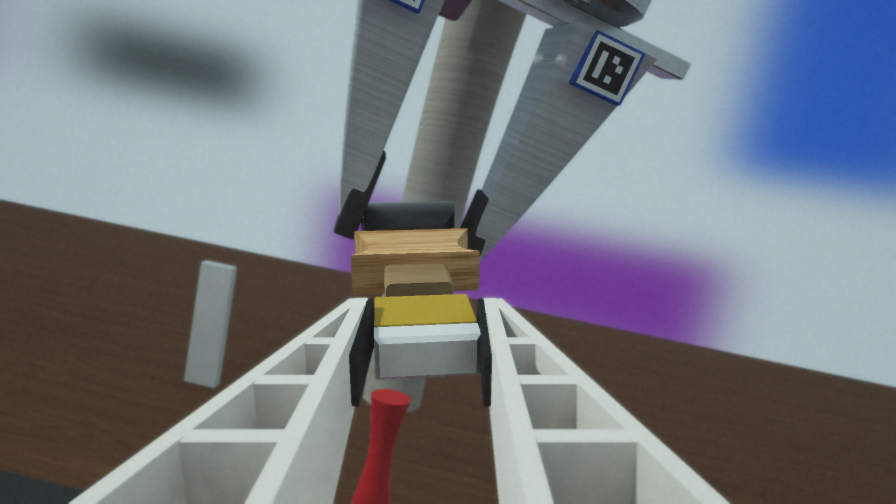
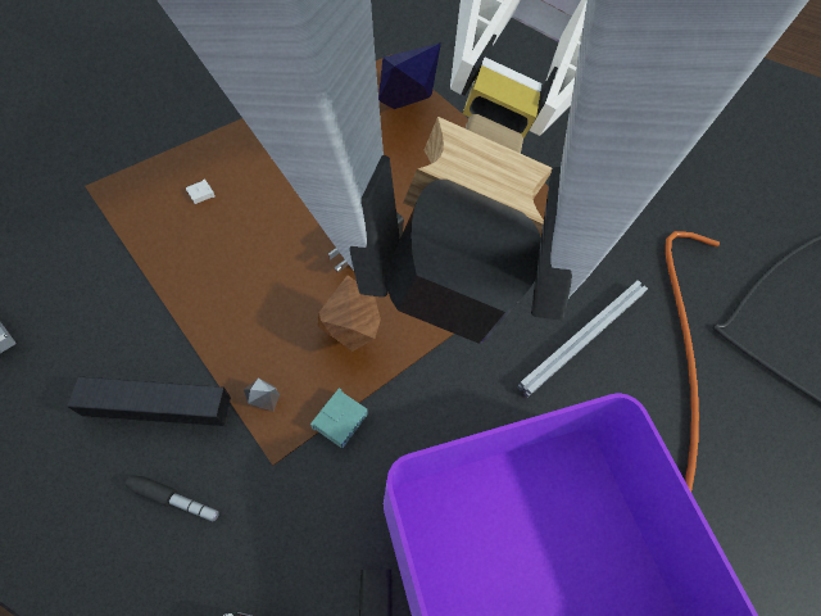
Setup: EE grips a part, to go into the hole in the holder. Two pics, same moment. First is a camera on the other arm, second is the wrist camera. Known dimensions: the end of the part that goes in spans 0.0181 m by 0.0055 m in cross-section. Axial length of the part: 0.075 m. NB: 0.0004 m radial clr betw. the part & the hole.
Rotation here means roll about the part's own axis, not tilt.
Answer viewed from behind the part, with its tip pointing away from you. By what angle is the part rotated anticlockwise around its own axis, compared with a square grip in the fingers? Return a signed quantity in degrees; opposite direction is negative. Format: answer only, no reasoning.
-23.2

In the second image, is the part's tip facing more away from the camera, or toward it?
away

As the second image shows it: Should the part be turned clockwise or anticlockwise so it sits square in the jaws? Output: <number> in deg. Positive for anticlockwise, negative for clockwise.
23.2

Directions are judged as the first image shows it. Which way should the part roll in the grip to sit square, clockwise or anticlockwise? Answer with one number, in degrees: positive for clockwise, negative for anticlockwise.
23.2
